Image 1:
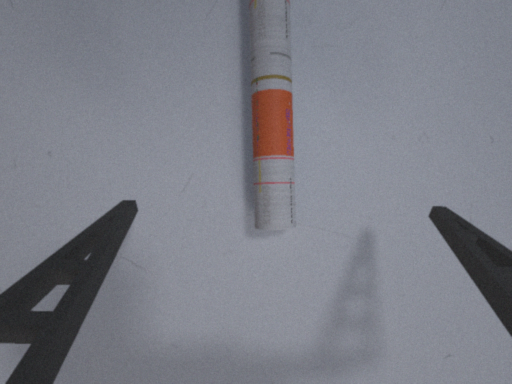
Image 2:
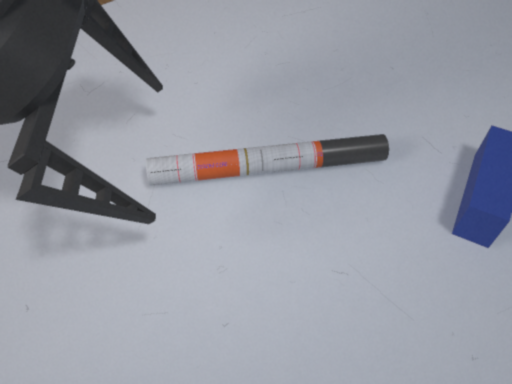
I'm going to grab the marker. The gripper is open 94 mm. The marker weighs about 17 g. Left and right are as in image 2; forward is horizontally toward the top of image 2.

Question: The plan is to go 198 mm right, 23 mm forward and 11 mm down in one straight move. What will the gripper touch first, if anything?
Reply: The Z-shaped piece
